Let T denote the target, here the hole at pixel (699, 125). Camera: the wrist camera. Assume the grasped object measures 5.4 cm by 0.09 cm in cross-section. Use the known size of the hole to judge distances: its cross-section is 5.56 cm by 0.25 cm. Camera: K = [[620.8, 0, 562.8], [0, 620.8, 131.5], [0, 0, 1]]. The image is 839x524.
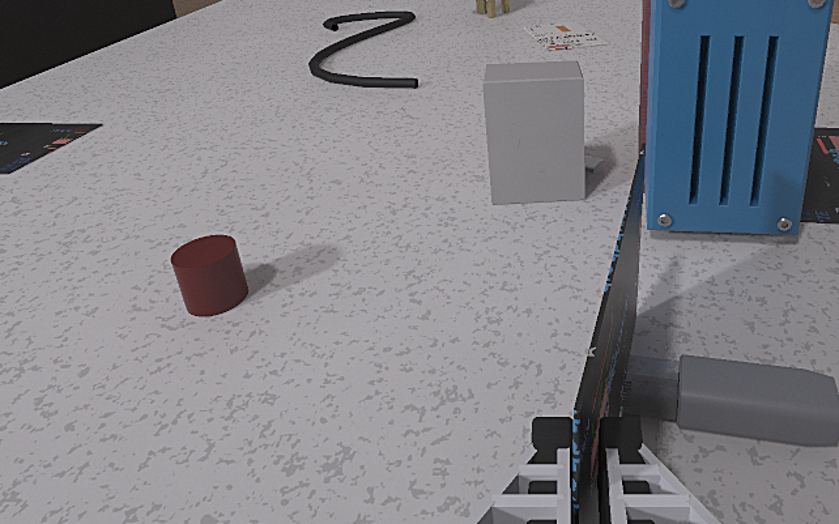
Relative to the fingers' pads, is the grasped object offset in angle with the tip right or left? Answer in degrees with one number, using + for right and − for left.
12.5
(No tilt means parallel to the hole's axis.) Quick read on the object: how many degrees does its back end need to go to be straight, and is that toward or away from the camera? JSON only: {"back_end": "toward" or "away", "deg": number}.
{"back_end": "away", "deg": 2.4}
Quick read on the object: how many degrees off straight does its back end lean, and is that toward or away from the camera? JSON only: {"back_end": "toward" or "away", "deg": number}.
{"back_end": "toward", "deg": 2.4}
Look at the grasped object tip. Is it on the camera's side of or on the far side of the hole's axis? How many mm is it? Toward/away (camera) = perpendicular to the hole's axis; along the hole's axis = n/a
far side, 14.0 mm
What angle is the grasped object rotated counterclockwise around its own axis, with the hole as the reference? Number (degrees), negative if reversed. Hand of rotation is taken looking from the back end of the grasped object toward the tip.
-1.0
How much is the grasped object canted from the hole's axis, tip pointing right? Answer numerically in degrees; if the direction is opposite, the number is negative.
6.7
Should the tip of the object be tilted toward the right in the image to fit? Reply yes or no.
no
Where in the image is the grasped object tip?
(639, 235)
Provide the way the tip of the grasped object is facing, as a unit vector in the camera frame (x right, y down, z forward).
[0.22, -0.38, 0.90]
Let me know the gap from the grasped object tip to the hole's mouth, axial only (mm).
35.1 mm
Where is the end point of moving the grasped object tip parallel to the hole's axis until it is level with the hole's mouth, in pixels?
(637, 174)
